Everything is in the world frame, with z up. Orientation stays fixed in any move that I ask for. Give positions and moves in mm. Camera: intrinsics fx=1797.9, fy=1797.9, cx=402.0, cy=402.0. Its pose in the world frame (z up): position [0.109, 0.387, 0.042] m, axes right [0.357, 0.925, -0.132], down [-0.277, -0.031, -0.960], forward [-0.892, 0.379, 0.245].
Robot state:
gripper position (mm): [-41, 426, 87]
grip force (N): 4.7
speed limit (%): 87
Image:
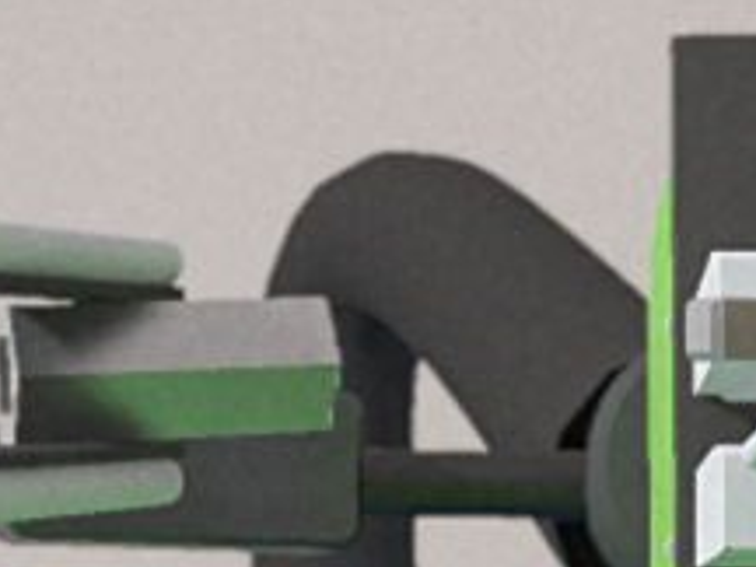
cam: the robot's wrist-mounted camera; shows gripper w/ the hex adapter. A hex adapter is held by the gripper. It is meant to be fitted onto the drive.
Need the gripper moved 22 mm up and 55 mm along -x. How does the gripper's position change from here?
[-55, 0, 22]
